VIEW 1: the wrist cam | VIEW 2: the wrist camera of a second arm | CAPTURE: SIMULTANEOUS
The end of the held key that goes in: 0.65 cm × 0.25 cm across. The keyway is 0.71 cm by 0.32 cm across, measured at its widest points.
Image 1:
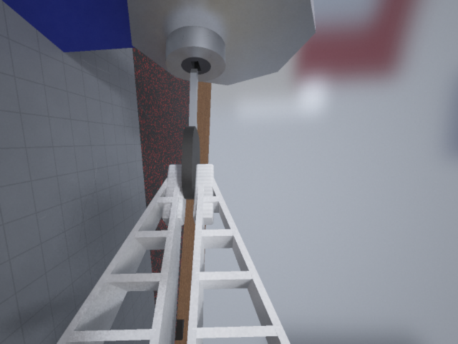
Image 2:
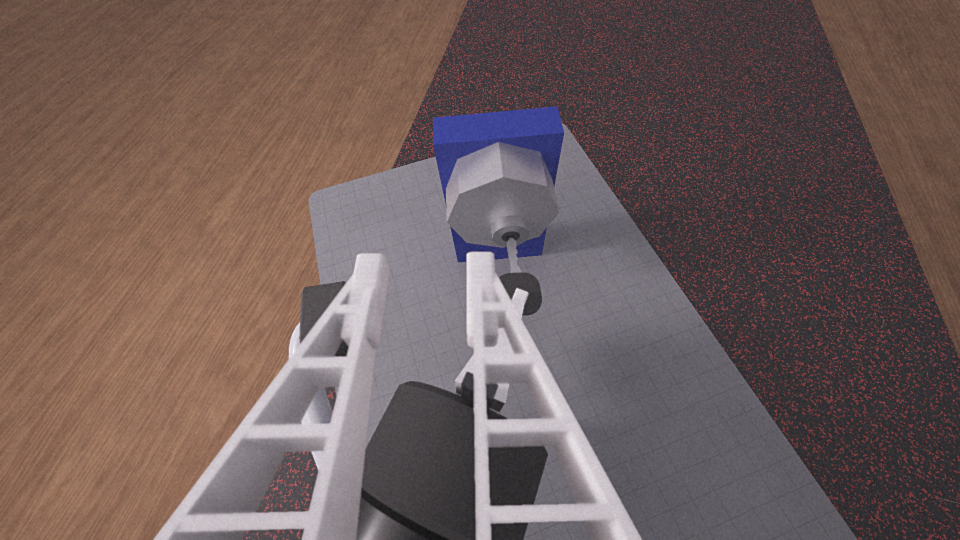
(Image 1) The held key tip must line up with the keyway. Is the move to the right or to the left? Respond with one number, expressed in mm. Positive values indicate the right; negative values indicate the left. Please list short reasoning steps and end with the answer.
Leading end at [194, 70], keyway at [196, 66]
Gap along the axis ≈ 1.6 mm
Pushed straight in, it lands at [194, 66]
Its miss has a component of 1.6 px to the left
Scale that way ≈ 2.41 px/mm
Offset = 1.6 / 2.41 = 0.7 mm
=> +0.7
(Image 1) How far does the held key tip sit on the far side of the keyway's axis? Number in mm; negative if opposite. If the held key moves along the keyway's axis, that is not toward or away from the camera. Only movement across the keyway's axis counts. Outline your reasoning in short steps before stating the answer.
Image 1: leading end at [194, 70], keyway at [196, 66]
Image 2: leading end at [511, 239], keyway at [510, 236]
Let g be the gap along the axis, d the offset away from image 1's camera, and s the offset to the right in image 1
s ≈ -0.7 mm
In image 1 it looks 1.5 mm out along the axis: 0.85 g + 0.53 d = 1.5
In image 2 it looks 0.2 mm across the axis (right is positive): 0.96 d + 0.3 s = 0.2
Solving: g = 1.5 mm, d = 0.4 mm
=> +0.4
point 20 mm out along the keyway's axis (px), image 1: [196, 112]
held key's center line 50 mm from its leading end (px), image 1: [191, 189]
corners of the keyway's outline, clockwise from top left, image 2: [505, 235], [516, 234], [515, 237], [505, 238]
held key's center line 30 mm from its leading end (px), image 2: [516, 279]
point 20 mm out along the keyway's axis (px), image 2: [514, 262]
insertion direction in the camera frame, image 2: [-0.07, -0.87, 0.49]
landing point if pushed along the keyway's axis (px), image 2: [511, 237]
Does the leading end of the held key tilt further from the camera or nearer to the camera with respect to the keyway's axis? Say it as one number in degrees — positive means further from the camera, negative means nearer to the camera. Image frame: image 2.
-1
